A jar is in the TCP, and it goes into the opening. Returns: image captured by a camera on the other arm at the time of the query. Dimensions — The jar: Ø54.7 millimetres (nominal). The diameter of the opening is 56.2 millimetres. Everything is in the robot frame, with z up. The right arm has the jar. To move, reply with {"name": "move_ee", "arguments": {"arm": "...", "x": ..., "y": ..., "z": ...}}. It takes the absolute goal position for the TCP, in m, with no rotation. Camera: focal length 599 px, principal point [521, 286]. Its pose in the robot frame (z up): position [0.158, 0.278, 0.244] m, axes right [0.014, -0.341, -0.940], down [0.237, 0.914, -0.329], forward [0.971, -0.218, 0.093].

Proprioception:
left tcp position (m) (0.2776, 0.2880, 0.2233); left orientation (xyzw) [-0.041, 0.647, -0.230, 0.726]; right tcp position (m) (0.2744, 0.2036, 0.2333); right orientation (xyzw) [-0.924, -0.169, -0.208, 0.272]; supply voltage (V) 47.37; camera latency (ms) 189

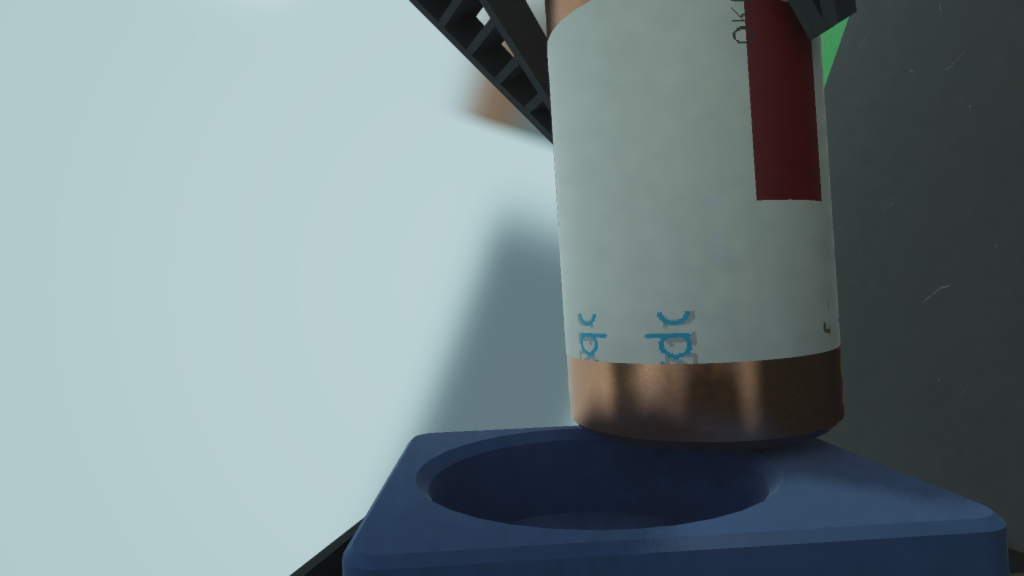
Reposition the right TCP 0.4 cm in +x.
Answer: {"name": "move_ee", "arguments": {"arm": "right", "x": 0.2784, "y": 0.2036, "z": 0.2333}}

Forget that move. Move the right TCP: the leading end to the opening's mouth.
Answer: {"name": "move_ee", "arguments": {"arm": "right", "x": 0.2513, "y": 0.2200, "z": 0.2542}}
